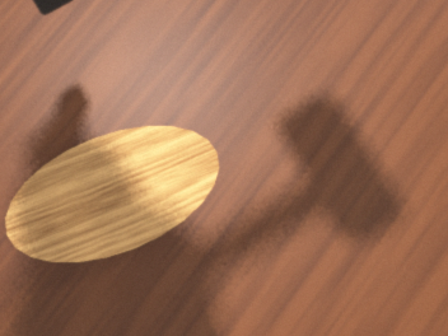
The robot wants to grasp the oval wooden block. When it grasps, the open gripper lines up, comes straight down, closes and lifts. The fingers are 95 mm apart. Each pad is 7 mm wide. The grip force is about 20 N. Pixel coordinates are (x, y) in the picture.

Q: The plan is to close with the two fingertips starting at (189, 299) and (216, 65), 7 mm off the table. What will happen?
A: It slips out as the fingers close.
